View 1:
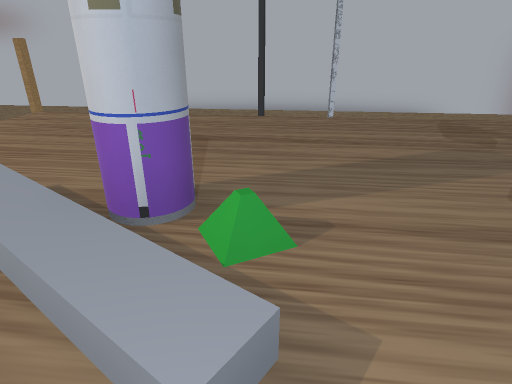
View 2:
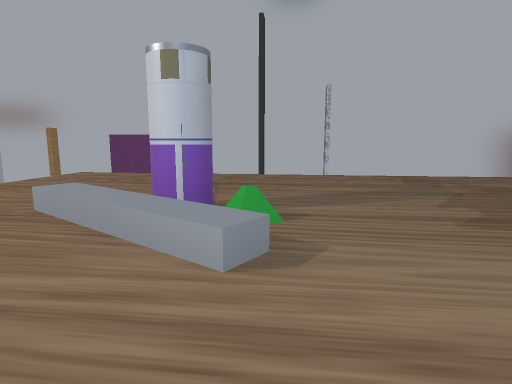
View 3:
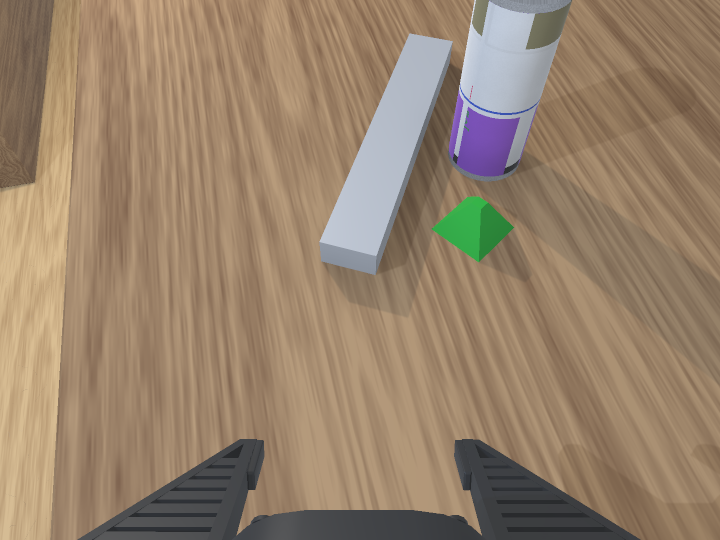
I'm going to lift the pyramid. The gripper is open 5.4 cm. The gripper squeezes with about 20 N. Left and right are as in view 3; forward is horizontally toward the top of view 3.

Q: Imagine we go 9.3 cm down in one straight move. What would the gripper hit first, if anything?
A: Nothing
